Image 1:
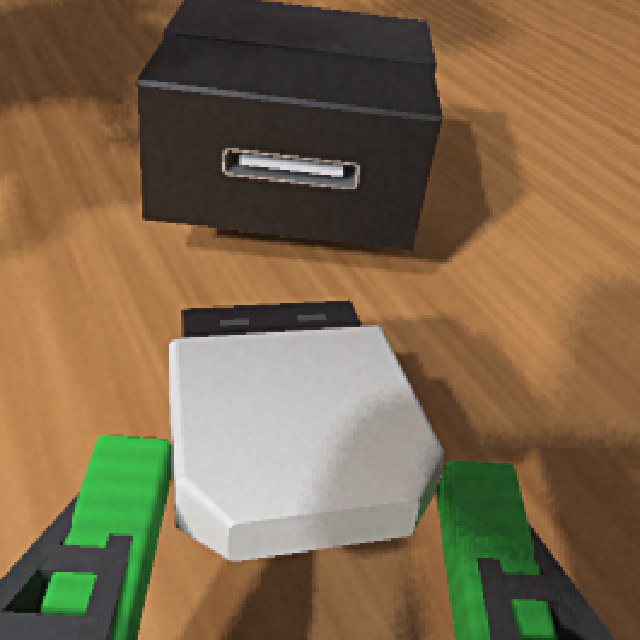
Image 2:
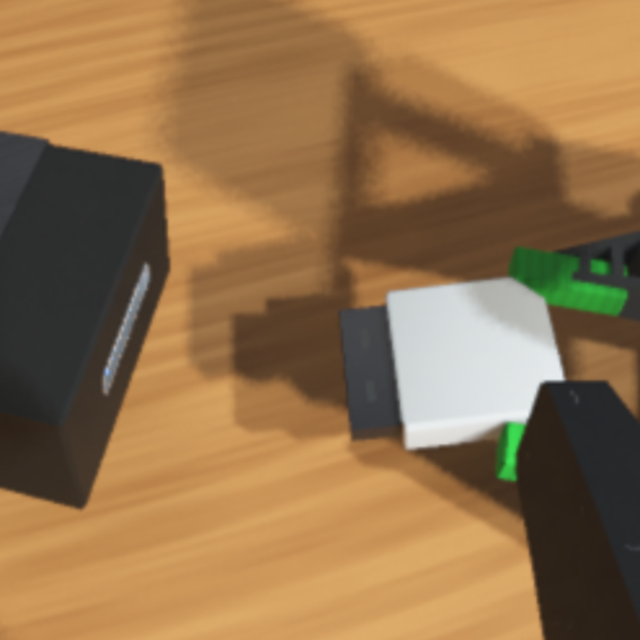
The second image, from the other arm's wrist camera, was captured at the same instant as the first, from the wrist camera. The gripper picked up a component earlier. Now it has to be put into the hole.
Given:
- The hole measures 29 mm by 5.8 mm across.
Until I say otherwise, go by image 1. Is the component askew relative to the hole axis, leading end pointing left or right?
Left
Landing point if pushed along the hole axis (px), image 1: (292, 173)
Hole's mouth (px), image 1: (291, 169)
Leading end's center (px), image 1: (268, 316)
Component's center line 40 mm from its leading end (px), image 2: (544, 350)
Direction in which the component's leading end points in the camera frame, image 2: [-0.98, 0.12, 0.14]
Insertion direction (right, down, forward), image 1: [0.04, -0.55, 0.84]
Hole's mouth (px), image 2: (126, 327)
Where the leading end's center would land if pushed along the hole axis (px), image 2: (127, 328)

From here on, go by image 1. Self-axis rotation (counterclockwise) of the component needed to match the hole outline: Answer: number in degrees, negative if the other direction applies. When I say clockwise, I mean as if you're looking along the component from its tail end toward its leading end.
0
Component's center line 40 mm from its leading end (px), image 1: (322, 516)
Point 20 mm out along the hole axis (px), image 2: (222, 347)
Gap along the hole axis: 45 mm

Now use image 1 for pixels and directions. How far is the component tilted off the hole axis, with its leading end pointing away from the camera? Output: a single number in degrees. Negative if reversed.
+11

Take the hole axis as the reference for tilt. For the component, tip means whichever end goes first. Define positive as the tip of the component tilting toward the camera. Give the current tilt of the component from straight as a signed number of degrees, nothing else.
-11
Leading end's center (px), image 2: (344, 374)
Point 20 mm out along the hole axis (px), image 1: (281, 223)
